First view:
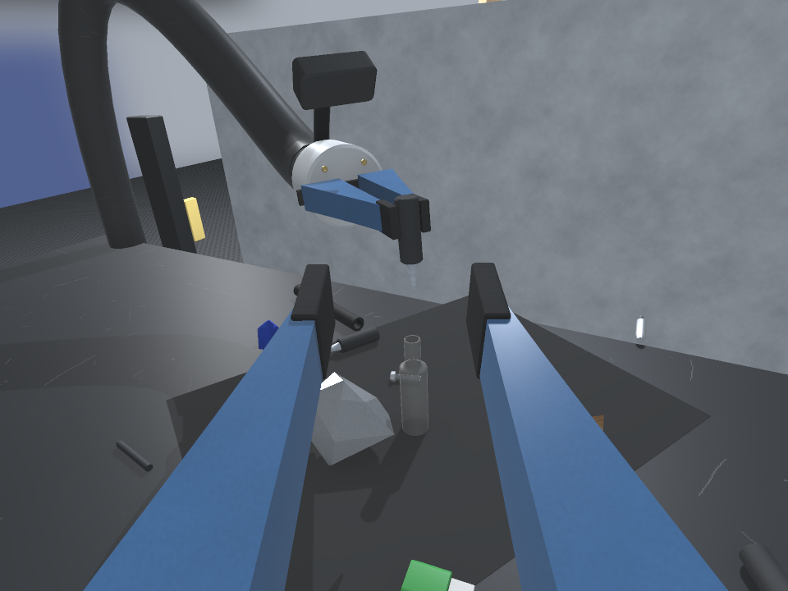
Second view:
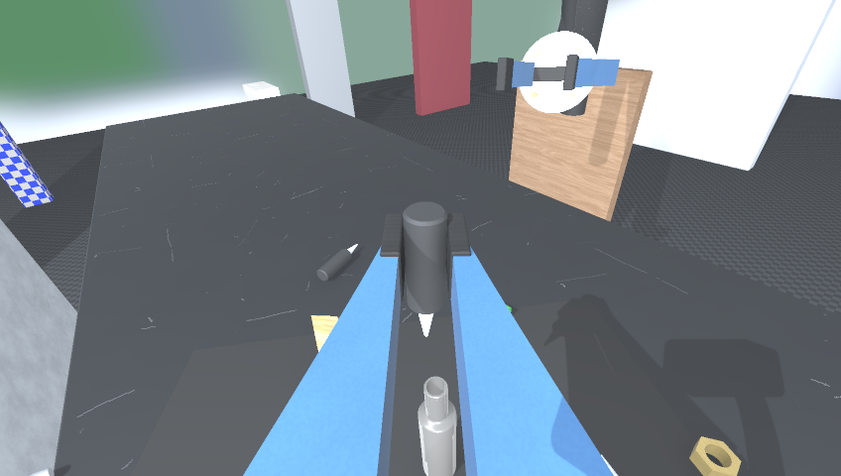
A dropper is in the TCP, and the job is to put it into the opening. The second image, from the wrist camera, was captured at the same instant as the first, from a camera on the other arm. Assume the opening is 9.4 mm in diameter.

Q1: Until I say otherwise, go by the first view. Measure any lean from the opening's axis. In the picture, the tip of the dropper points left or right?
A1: right
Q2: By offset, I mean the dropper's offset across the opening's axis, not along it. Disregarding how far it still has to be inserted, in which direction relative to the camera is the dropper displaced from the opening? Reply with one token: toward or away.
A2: away
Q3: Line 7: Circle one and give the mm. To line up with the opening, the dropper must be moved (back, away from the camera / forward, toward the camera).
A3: Forward, toward the camera, 1.9 mm
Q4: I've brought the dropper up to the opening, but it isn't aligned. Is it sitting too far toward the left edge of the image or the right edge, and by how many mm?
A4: The right edge, 2.5 mm
